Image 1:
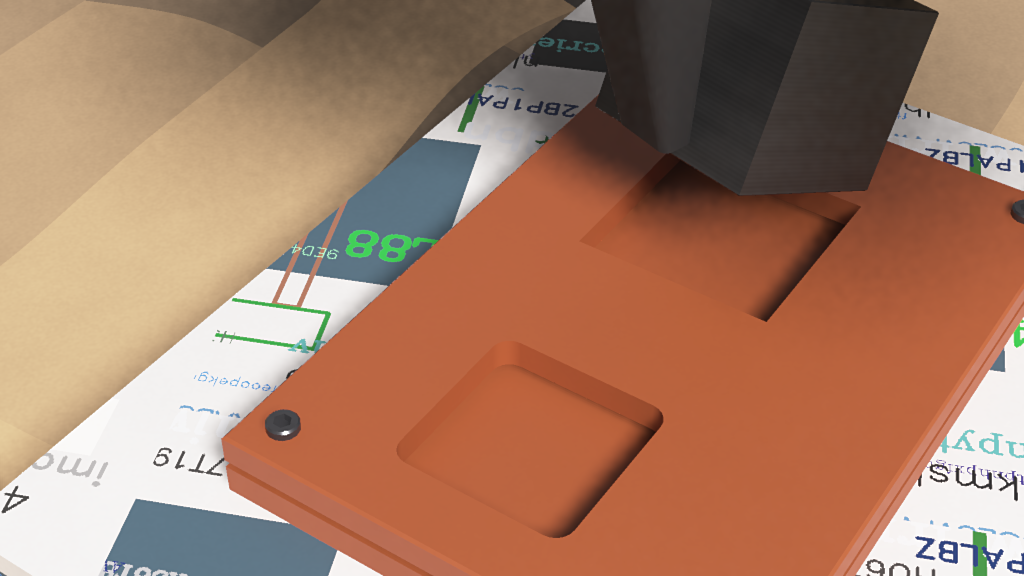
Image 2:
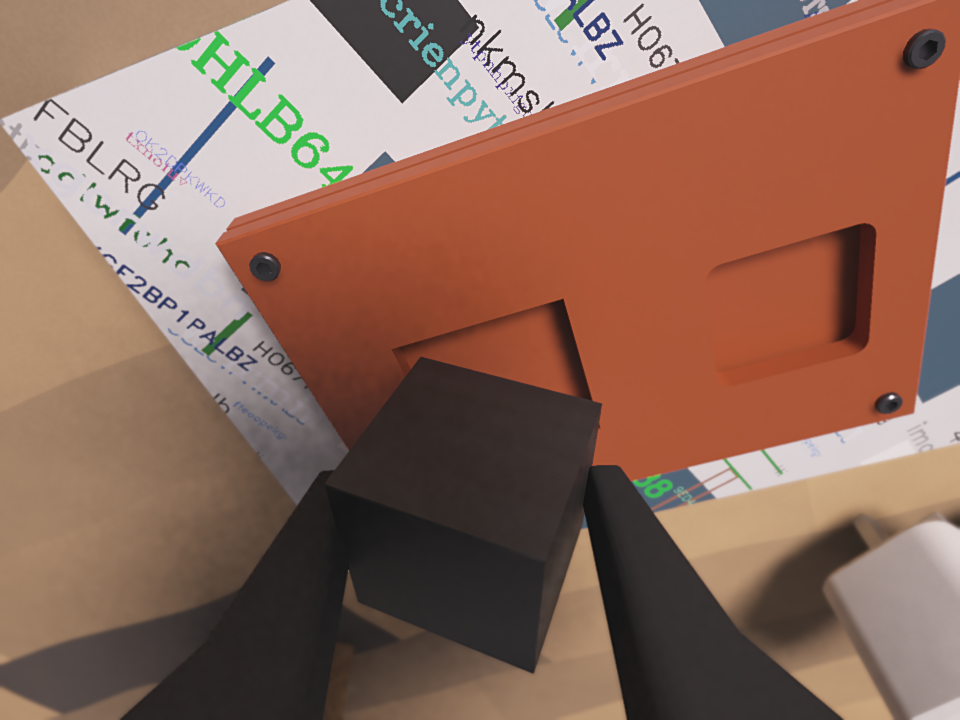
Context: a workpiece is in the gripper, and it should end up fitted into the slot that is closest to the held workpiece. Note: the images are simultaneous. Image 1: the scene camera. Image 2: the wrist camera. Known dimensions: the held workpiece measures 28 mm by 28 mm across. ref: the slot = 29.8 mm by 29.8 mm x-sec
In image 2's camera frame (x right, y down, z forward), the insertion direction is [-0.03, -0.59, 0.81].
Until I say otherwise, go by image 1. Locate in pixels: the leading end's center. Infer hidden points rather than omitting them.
(731, 149)
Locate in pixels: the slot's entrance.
(722, 223)
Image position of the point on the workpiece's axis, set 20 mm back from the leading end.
(781, 13)
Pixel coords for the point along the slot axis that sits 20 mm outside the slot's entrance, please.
(735, 110)
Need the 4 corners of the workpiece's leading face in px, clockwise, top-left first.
(594, 107), (724, 109), (866, 191), (738, 196)
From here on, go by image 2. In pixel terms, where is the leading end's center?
(506, 443)
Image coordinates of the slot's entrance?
(501, 391)
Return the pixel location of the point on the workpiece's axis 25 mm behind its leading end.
(439, 576)
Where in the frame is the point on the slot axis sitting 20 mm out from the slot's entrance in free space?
(509, 474)
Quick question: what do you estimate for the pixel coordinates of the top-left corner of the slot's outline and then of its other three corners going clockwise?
(391, 349), (563, 298), (600, 428), (451, 466)
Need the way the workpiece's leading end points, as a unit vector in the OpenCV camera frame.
[0.38, -0.60, 0.71]
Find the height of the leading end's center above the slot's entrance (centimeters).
1.33 cm
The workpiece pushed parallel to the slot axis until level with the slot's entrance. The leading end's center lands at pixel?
(501, 391)
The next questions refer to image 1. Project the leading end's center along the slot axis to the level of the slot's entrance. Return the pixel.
(722, 223)
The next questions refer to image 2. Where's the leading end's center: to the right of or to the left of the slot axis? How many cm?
left, 0.01 cm
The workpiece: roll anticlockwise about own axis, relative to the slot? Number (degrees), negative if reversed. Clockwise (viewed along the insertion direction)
-18.2
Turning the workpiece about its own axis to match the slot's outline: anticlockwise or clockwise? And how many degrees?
anticlockwise, 18.2°
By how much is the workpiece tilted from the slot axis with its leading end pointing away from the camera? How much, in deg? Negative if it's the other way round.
-1.9
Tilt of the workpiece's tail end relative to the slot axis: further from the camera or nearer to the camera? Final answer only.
further
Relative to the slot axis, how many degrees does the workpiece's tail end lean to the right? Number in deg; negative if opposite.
-24.2
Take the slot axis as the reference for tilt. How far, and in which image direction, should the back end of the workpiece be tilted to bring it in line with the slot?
24.2° to the right
